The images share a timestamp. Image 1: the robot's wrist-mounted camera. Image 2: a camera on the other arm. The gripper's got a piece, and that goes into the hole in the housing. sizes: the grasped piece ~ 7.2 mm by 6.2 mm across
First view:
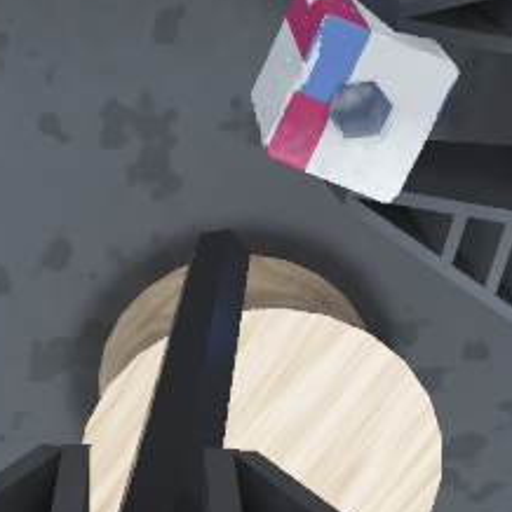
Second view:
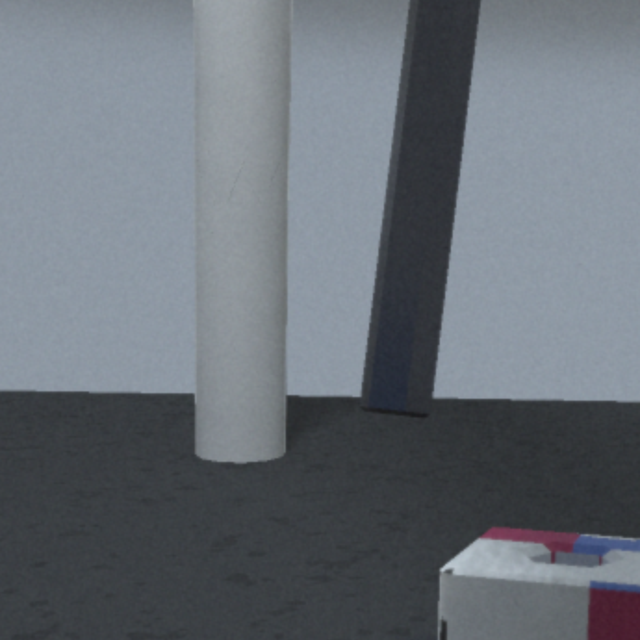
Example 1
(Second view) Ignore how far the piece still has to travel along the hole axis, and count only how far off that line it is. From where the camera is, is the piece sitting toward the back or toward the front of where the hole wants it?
back
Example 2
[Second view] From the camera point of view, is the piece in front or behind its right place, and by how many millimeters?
Behind, 14 mm
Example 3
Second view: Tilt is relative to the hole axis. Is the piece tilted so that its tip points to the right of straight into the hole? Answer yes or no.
no
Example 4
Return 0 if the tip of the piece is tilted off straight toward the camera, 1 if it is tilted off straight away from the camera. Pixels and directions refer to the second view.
0
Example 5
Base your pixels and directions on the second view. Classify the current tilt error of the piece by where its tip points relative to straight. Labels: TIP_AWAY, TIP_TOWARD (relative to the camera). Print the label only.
TIP_TOWARD
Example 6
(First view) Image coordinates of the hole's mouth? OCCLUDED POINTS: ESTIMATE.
(360, 112)
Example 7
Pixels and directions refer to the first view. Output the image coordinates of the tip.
(220, 255)
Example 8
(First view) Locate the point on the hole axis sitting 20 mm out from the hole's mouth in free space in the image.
(387, 167)
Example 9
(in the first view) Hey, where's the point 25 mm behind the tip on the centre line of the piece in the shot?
(204, 331)
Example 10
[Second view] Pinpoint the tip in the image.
(394, 414)
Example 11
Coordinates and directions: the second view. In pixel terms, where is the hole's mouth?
(571, 553)
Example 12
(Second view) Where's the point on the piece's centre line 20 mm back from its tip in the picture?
(419, 212)
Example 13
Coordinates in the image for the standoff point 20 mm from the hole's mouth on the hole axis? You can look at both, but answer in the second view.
(582, 320)
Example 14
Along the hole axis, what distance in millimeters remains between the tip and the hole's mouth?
10 mm
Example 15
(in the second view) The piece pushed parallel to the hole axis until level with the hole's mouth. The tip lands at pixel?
(391, 514)
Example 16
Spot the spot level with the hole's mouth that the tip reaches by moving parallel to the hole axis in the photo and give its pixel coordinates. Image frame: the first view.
(217, 224)
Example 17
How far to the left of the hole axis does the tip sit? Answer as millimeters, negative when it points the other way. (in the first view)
20
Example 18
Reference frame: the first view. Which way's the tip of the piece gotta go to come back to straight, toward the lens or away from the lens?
Toward
